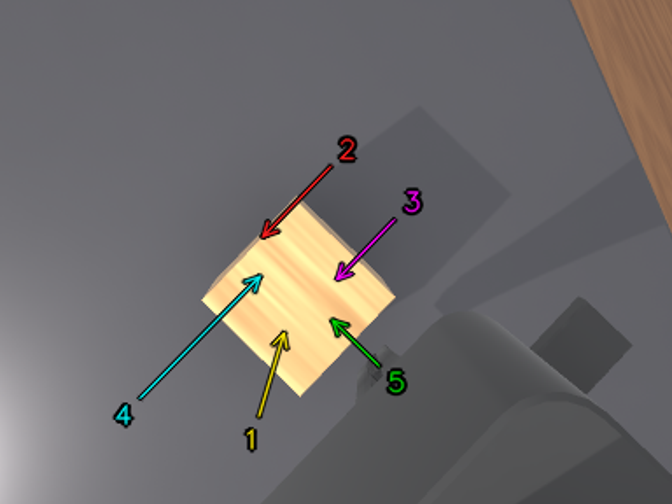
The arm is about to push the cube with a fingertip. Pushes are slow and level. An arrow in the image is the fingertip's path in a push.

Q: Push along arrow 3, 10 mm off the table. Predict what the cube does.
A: It slides, and turns clockwise by about 10° (seen from above).
